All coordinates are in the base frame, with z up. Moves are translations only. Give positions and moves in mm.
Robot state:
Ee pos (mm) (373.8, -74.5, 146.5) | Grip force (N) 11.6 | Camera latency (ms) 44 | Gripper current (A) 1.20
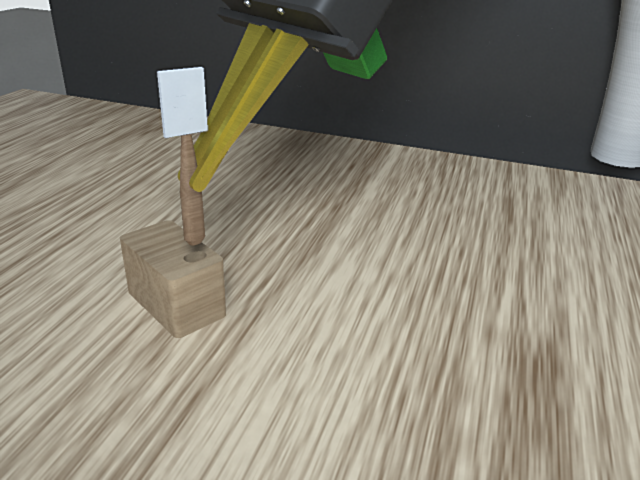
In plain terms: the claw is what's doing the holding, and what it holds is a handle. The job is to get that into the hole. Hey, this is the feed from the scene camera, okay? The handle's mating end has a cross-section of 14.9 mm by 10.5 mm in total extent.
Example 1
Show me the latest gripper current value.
1.20 A
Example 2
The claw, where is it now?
(373.8, -74.5, 146.5)
